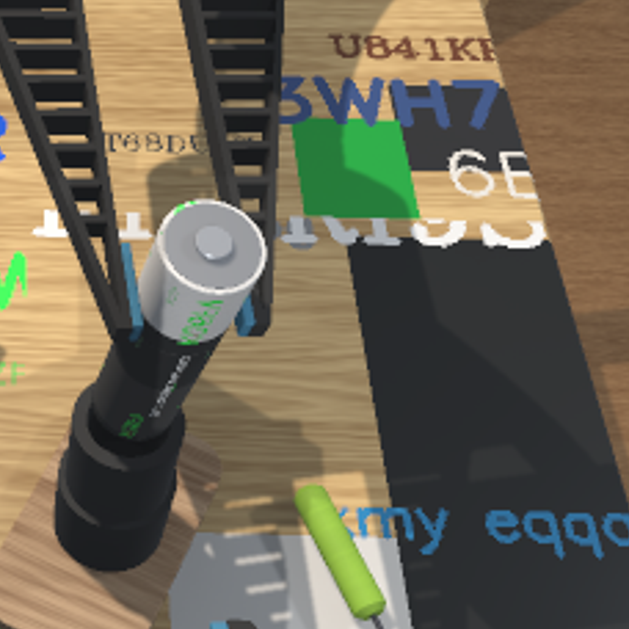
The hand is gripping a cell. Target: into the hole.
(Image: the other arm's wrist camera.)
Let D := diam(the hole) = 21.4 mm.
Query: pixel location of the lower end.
x=133, y=402
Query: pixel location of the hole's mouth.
x=128, y=420
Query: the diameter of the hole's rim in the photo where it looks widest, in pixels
85 px
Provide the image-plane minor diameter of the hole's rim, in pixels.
71 px
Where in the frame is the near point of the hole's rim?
x=121, y=456
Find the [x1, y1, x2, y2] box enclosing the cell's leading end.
[91, 364, 174, 441]
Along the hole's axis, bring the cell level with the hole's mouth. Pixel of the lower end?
x=129, y=420
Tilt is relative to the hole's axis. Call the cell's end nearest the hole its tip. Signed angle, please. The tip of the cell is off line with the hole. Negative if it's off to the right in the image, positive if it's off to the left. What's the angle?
7°
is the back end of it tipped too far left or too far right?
right
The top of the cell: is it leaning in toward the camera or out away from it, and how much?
In toward the camera, 6 degrees
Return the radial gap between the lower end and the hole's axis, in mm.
0 mm
